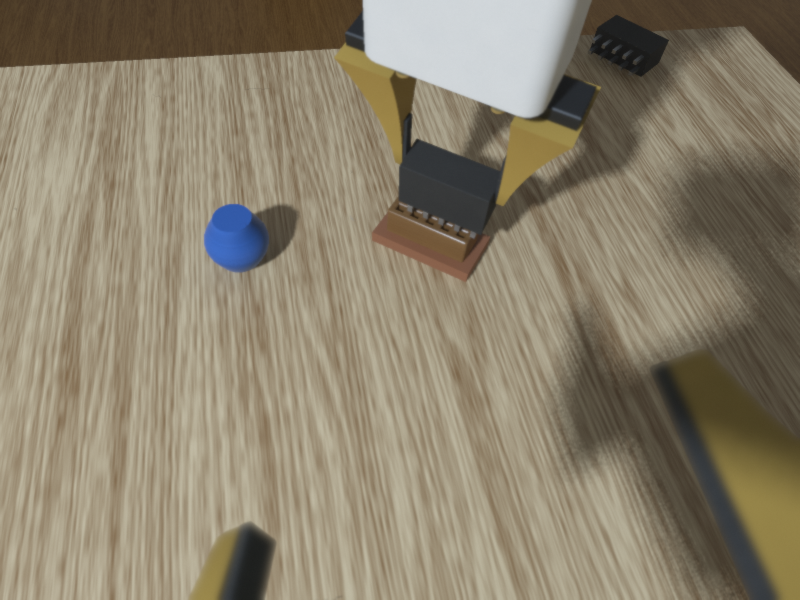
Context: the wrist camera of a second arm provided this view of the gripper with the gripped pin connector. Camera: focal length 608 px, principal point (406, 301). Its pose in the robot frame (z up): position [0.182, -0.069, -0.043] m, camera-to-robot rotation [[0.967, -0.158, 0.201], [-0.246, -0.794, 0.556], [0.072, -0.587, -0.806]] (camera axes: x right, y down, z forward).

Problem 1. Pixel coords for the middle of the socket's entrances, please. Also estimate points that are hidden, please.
(434, 215)
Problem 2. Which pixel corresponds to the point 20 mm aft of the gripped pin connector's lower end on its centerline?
(448, 190)
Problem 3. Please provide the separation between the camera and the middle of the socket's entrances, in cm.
29.3 cm
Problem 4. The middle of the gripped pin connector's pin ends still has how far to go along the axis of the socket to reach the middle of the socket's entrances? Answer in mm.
2.9 mm
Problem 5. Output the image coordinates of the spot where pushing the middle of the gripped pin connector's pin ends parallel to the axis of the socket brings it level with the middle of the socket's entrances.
(444, 220)
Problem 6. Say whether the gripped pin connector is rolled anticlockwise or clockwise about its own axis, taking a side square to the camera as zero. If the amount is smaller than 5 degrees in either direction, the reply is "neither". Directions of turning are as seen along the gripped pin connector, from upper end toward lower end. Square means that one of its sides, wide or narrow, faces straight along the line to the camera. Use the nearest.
clockwise
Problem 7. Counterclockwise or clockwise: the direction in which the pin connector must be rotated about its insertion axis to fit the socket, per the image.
clockwise
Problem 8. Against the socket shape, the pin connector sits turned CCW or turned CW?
CCW
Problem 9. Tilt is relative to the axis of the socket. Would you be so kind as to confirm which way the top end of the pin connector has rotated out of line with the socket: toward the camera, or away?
Toward
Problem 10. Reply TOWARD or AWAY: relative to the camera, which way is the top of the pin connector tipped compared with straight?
TOWARD
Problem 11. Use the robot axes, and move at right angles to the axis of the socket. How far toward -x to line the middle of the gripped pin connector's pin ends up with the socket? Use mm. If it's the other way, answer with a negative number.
3.6
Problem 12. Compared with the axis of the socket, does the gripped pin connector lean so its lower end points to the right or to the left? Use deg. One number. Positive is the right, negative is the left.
1
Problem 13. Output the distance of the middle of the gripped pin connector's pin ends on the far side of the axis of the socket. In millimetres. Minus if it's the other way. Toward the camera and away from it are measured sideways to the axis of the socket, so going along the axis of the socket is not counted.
-2.6
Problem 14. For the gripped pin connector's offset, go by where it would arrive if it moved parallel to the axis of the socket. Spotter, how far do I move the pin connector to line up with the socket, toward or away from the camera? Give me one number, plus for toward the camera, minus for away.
-2.6 mm
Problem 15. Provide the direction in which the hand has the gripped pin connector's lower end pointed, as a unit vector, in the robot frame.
[0.08, 0.15, -0.99]
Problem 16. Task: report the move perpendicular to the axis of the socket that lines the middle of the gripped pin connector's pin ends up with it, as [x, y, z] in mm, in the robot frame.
[-3.6, 4.3, 0.0]
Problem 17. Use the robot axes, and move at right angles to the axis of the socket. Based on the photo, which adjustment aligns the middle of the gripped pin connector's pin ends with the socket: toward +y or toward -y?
+y
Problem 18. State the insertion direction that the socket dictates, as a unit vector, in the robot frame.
[0.00, 0.00, -1.00]
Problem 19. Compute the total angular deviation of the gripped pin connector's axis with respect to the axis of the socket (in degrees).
10
